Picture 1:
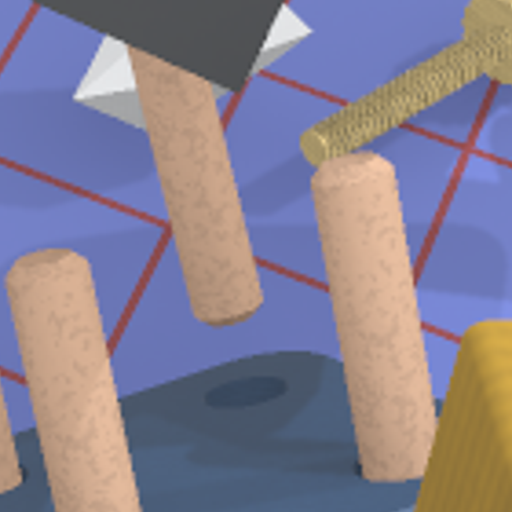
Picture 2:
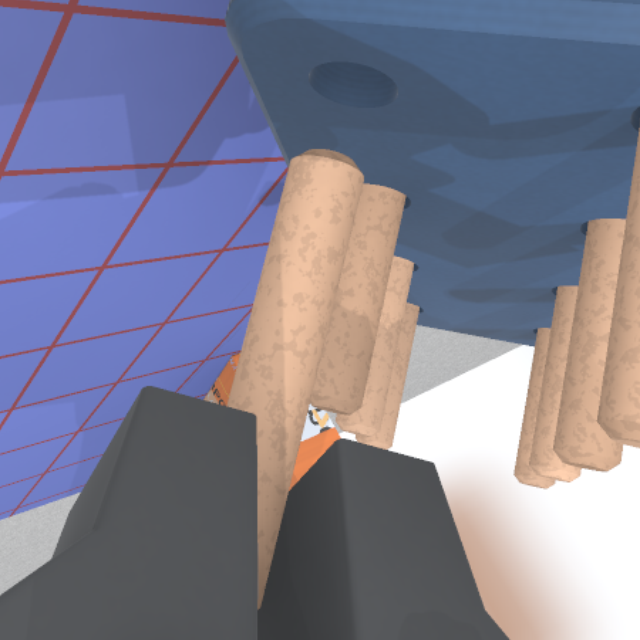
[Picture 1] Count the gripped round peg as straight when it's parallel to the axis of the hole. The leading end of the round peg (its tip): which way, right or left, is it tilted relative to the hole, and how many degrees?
Right, 3°

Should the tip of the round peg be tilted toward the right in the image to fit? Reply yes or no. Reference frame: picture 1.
no
